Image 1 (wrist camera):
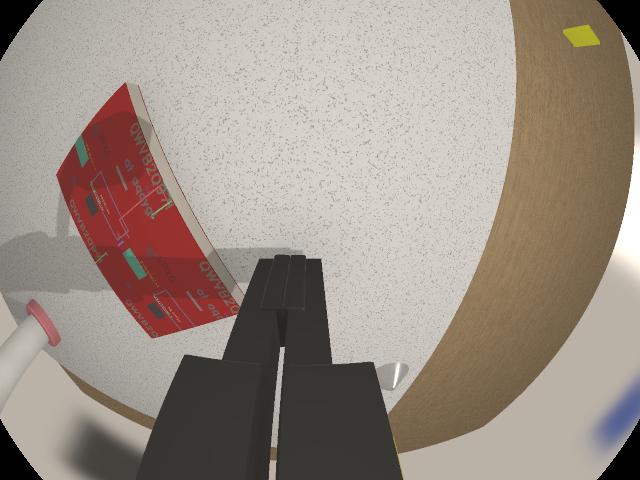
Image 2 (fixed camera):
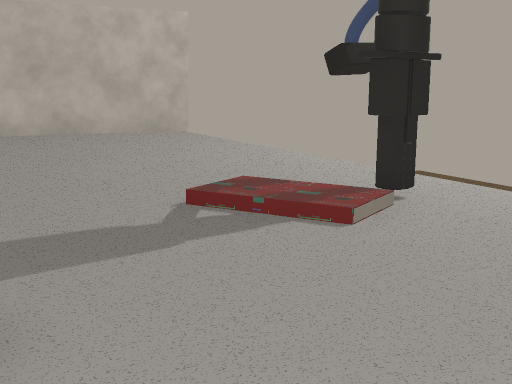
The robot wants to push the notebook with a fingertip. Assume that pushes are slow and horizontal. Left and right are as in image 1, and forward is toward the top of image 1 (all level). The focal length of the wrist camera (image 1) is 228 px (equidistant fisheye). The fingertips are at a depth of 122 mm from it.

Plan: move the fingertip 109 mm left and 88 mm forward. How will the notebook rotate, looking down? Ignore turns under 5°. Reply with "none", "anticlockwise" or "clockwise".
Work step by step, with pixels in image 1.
The push goes from (291, 272) to (108, 136).
In image 1, it goes mostly left.
The center of mass is at (129, 231).
The push's line passes above the center of mass.
Pushing left, above the center of mass, turns it counterclockwise.
Answer: anticlockwise

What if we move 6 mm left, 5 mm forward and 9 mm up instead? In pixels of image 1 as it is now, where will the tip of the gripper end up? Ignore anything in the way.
(277, 273)
